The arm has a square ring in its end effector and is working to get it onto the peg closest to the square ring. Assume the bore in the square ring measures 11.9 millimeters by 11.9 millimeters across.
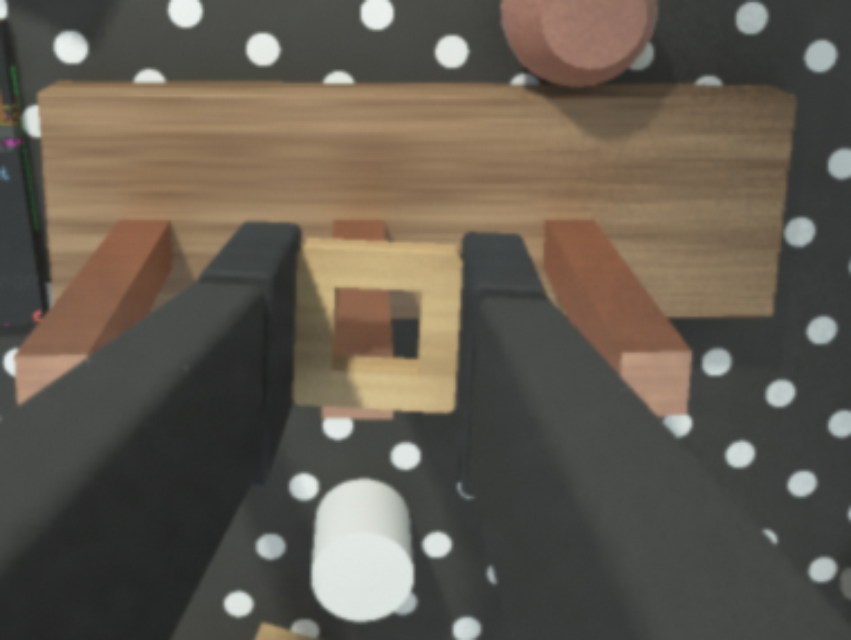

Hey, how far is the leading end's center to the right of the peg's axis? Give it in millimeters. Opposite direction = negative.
3.2

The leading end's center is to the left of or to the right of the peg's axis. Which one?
right

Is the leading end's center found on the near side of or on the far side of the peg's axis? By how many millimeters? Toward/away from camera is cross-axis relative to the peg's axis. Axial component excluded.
12.2 mm to the near side

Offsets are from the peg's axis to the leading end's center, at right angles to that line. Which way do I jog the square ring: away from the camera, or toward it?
away

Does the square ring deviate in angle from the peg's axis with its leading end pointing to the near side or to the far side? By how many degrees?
5.8° to the far side

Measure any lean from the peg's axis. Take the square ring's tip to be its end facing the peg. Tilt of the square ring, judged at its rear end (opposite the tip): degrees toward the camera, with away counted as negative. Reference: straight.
5.8°

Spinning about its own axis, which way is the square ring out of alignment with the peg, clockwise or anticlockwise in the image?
It's out clockwise.

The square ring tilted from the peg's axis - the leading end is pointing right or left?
right
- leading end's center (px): [378, 317]
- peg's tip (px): [357, 386]
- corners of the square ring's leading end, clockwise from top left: [303, 237], [460, 244], [452, 396], [298, 388]
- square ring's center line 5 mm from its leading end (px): [376, 328]
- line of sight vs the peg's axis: 27.9°
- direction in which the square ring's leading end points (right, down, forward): [0.02, -0.13, 0.99]
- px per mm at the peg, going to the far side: 6.1
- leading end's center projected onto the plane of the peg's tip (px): [378, 309]
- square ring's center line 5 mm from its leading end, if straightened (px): [379, 332]
